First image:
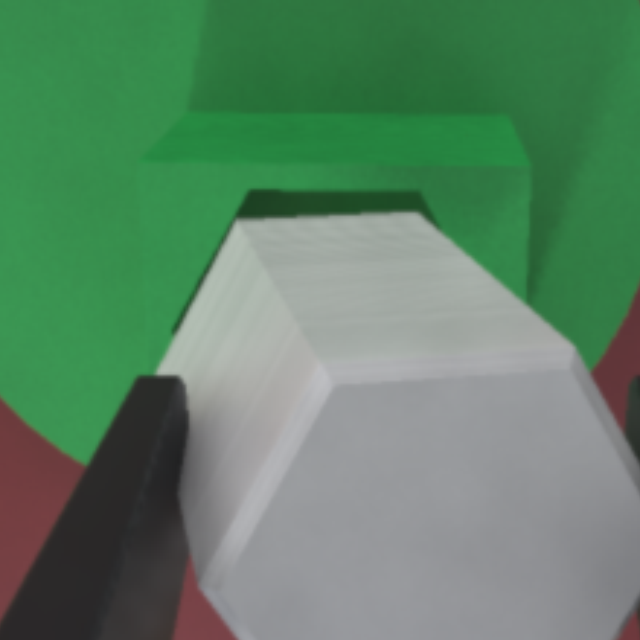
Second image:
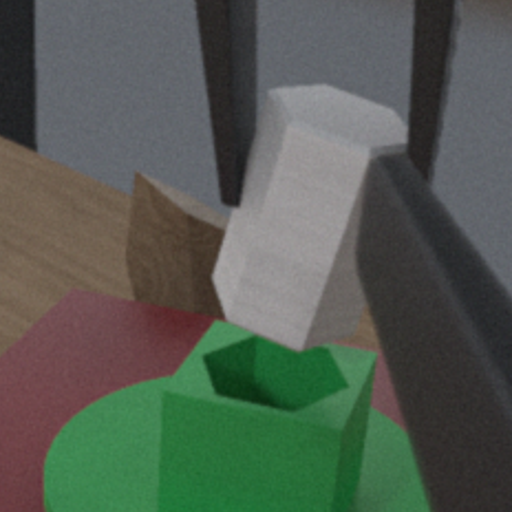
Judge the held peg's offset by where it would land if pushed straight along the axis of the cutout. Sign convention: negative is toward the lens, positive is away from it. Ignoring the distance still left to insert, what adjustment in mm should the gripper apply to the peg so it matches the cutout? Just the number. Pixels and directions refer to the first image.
1

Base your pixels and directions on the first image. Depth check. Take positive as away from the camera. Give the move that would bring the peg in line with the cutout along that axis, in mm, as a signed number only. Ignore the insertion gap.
+1

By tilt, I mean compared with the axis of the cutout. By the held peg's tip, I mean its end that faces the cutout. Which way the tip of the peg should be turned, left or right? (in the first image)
It should be turned to the right.

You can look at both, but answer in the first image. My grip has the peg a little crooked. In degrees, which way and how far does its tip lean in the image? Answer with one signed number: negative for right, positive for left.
13°

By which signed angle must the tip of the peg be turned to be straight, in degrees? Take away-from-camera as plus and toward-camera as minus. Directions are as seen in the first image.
-2°
